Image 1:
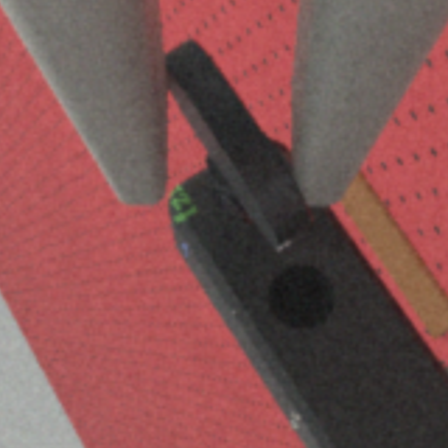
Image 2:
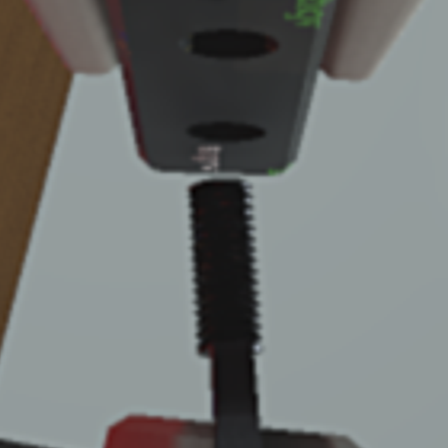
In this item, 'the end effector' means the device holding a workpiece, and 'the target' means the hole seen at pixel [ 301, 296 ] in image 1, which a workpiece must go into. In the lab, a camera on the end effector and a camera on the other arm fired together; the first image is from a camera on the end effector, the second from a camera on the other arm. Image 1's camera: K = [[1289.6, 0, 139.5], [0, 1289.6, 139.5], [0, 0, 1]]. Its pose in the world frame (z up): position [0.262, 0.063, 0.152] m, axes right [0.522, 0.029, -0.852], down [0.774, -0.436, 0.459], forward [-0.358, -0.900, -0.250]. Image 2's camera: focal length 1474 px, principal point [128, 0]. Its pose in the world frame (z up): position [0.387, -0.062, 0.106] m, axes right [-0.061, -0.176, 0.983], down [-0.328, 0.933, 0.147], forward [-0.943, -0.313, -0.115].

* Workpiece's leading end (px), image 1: [243, 198]
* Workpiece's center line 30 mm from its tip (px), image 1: [232, 138]
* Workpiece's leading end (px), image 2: [219, 185]
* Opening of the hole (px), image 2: [225, 132]
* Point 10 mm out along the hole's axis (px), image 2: [224, 222]
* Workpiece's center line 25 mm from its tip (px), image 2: [233, 400]
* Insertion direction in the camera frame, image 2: [0.04, -0.94, 0.33]
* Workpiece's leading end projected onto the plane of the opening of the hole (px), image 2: [220, 162]
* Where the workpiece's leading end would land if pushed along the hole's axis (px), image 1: [243, 205]

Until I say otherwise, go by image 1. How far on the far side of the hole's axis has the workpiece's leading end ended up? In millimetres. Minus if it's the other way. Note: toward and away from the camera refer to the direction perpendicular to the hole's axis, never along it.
+12.7

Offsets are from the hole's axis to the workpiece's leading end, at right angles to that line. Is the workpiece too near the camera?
No

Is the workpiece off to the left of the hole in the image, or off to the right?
It's off to the left.

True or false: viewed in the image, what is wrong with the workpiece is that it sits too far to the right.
False

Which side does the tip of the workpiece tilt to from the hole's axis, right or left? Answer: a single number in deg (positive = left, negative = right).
-1

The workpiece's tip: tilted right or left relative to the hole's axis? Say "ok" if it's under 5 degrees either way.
ok

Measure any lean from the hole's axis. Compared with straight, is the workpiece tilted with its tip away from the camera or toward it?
It's tilted with its tip away from the camera.

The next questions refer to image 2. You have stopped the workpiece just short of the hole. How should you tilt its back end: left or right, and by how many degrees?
Left, 5°

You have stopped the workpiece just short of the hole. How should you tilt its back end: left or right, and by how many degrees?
Left, 5°
